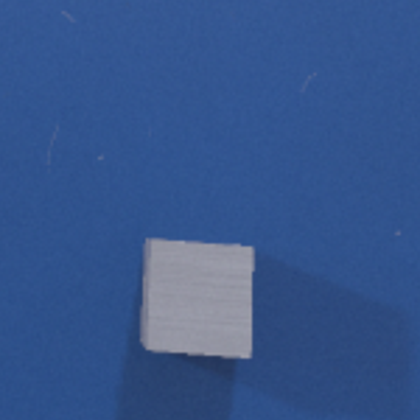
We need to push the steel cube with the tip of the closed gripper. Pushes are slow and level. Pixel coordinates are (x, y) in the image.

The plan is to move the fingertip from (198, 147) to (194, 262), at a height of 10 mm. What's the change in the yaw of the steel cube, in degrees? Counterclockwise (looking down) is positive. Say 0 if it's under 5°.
0
